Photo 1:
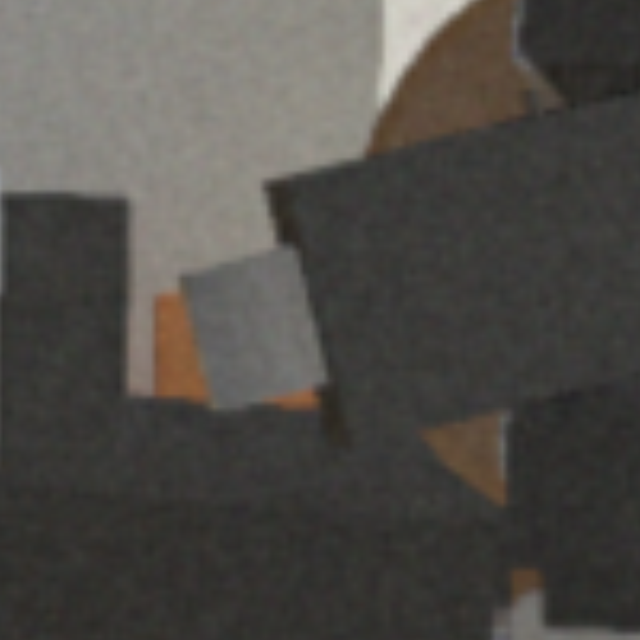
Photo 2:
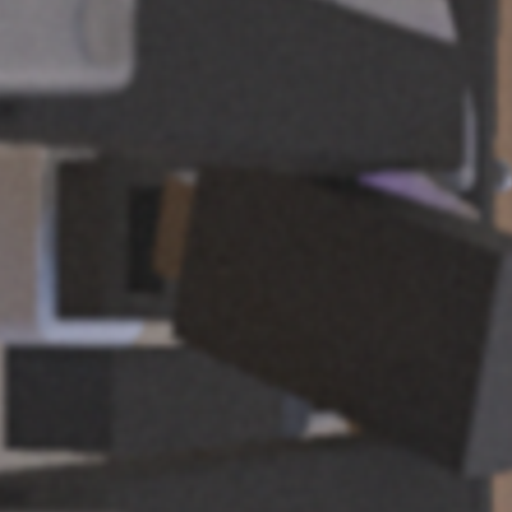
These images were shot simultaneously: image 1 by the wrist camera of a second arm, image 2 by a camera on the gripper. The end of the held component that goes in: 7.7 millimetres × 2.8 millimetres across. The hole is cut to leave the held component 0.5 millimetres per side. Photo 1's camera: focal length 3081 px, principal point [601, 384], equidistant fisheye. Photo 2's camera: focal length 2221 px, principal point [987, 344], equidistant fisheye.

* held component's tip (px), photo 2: [173, 221]
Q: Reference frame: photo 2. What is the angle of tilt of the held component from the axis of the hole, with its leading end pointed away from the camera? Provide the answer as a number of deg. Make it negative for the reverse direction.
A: 3
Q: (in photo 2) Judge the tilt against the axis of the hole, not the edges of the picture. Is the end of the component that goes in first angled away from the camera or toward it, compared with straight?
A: away
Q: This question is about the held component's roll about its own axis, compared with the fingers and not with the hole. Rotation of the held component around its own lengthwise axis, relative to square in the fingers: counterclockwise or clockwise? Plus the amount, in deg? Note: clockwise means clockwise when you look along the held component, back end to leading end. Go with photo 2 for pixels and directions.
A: 0 deg
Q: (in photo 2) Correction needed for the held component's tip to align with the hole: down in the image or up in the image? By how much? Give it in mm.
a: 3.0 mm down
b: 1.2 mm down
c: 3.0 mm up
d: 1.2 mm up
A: b
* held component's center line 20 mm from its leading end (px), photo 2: [327, 286]
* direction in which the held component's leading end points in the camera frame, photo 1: [-0.93, 0.26, -0.28]
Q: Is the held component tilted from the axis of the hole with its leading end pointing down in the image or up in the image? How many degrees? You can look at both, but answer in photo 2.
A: 16 deg up
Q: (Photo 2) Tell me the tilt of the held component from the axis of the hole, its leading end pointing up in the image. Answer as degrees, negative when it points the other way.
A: 16
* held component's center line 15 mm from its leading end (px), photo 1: [452, 276]
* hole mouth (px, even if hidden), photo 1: [121, 320]
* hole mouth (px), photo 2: [146, 239]
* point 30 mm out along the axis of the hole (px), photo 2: [398, 224]
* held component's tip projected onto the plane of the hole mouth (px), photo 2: [140, 223]
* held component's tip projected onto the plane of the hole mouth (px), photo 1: [119, 342]
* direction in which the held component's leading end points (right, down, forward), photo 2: [-0.81, -0.27, 0.51]
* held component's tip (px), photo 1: [197, 344]
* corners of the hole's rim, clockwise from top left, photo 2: [129, 182], [165, 185], [163, 294], [126, 293]
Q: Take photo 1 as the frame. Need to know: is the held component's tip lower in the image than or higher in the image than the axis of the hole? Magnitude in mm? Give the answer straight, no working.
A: 1.2 mm lower
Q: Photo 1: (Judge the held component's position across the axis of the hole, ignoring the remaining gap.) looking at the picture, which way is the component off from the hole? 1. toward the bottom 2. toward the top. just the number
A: 1
